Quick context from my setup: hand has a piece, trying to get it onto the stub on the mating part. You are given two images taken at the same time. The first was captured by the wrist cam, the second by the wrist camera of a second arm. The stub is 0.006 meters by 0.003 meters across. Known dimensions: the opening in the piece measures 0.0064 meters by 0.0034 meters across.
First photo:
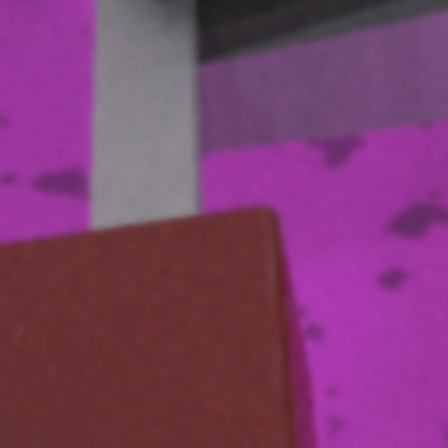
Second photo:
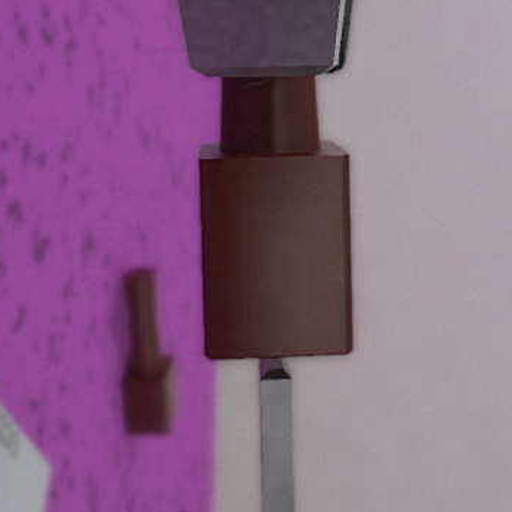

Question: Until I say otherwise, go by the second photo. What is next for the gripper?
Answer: It's lined up and straight, so slide it straight on.
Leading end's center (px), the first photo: (146, 317)
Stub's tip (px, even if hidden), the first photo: (148, 285)
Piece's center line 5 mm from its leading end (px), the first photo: (146, 386)
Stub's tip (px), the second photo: (274, 362)
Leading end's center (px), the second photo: (274, 334)
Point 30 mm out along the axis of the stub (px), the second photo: (267, 39)
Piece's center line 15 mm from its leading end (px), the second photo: (270, 174)
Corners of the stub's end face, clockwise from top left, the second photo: (265, 355), (280, 355), (283, 369), (267, 369)
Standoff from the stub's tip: 2.6 mm
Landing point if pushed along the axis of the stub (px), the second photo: (275, 361)
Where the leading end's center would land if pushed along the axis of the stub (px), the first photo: (146, 284)
